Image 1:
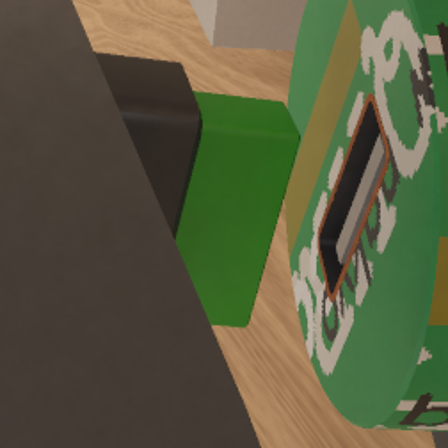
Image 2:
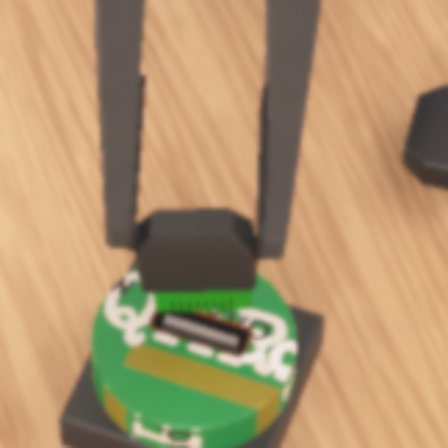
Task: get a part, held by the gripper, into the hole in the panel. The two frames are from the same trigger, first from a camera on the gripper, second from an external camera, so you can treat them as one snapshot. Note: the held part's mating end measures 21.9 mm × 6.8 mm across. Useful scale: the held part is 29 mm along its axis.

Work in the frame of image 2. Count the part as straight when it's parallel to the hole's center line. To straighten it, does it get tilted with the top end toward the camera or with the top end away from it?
Top toward
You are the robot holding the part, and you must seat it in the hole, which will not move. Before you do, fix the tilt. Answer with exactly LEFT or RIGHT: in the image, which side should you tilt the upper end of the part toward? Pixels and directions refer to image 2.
RIGHT
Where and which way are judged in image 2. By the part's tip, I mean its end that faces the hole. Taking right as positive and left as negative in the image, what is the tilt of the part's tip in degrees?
5°
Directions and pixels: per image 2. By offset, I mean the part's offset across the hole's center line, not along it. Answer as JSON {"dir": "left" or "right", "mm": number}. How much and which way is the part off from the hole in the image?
{"dir": "right", "mm": 0.7}
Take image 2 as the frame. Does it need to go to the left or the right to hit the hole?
left
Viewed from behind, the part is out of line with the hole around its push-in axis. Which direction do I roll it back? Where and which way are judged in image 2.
Clockwise
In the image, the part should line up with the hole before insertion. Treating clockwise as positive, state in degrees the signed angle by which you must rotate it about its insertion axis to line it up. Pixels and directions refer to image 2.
+18°
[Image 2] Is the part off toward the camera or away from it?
away
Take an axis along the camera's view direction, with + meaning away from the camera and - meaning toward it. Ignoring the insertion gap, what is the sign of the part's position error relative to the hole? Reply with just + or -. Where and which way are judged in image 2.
+
